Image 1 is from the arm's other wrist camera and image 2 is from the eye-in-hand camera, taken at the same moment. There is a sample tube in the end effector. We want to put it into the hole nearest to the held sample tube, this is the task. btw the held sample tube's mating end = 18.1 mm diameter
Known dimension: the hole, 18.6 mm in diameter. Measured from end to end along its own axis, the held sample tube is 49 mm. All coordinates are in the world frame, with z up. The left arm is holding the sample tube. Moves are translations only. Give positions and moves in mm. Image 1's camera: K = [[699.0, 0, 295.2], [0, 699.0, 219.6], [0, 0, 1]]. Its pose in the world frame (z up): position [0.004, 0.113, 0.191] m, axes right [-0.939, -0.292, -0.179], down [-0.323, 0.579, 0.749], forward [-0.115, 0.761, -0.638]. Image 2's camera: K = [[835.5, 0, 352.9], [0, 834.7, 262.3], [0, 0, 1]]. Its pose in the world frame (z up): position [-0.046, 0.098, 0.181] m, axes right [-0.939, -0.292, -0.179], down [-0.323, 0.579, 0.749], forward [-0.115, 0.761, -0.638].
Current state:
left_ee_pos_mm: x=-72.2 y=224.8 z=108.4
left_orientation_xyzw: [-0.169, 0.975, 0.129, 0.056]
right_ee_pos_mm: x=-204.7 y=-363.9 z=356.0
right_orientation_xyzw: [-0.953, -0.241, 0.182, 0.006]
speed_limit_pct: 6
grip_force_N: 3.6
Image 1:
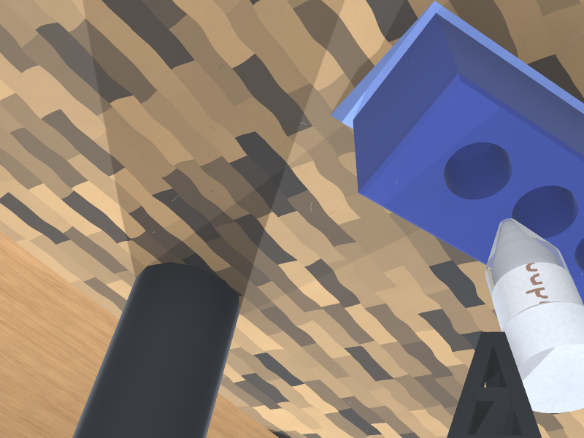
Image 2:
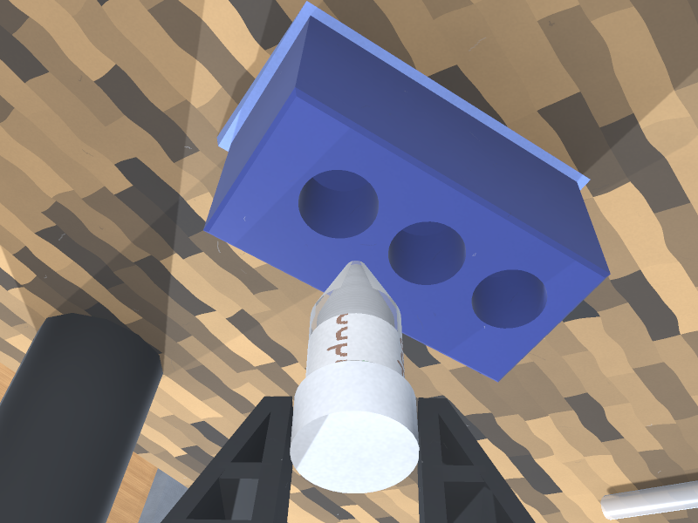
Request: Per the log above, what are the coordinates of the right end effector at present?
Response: x=-204.7 y=-363.9 z=356.0

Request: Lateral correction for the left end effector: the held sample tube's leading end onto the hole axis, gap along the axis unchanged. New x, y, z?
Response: x=-66.7 y=222.9 z=108.2

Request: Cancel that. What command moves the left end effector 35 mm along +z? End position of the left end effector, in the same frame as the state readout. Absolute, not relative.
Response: x=-72.2 y=224.8 z=143.4
